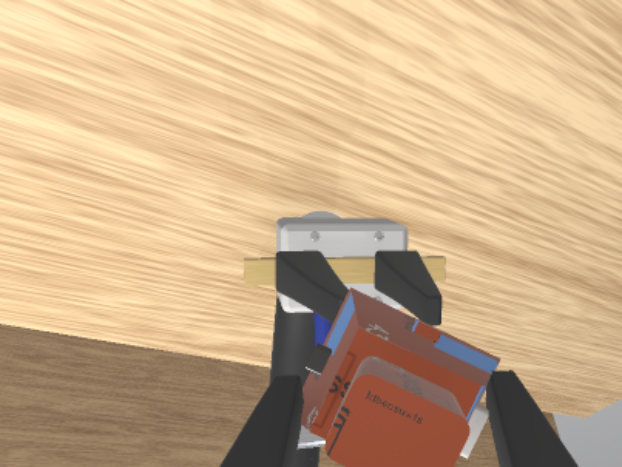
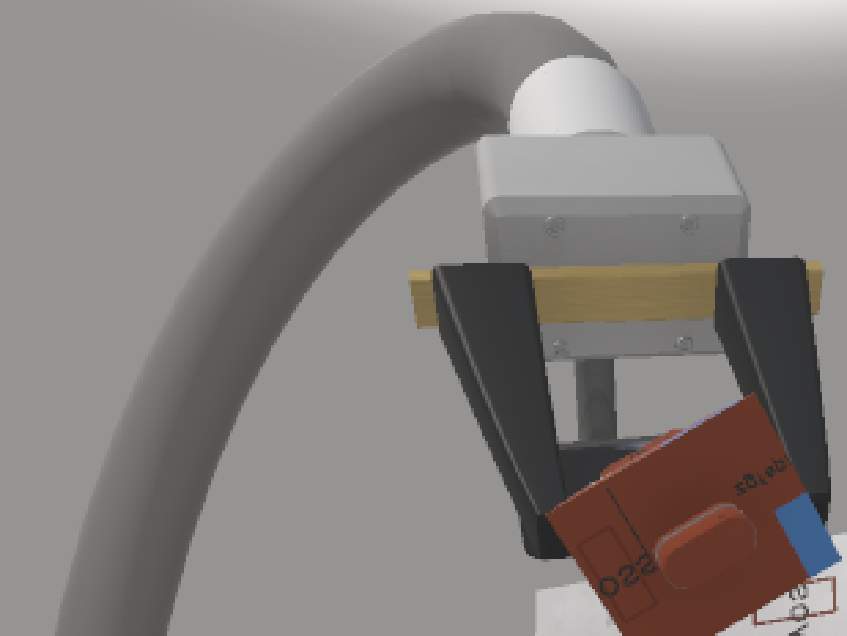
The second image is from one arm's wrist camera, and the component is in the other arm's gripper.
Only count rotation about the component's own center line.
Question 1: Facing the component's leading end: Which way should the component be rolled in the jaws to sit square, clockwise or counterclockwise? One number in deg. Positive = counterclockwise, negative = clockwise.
-27
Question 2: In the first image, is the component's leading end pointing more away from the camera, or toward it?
away
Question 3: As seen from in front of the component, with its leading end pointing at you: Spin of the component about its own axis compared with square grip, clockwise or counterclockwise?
counterclockwise
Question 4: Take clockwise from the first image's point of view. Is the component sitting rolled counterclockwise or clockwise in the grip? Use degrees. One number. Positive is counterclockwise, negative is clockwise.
-27
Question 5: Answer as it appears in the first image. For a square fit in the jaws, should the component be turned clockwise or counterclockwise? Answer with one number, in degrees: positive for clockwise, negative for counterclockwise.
-27
